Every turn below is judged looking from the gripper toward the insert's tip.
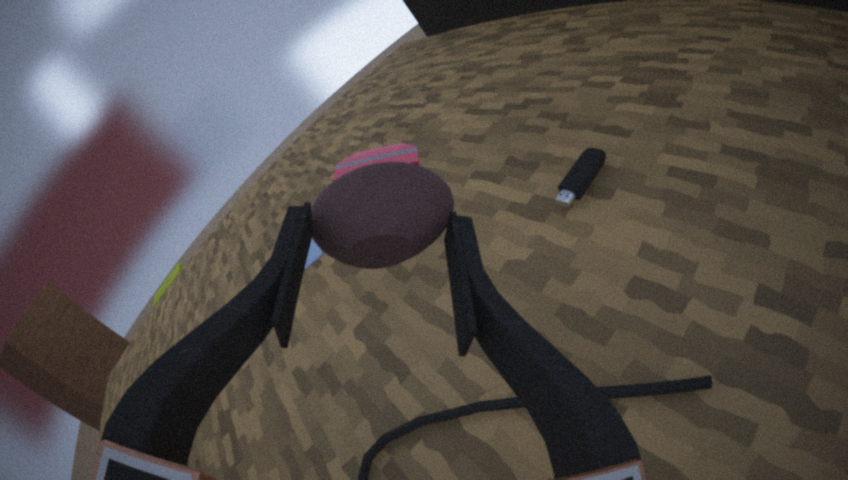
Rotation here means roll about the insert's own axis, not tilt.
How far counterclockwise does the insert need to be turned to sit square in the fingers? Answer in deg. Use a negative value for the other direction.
-18
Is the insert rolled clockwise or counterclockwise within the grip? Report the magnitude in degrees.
18° counterclockwise
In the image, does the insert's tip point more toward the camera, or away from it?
away
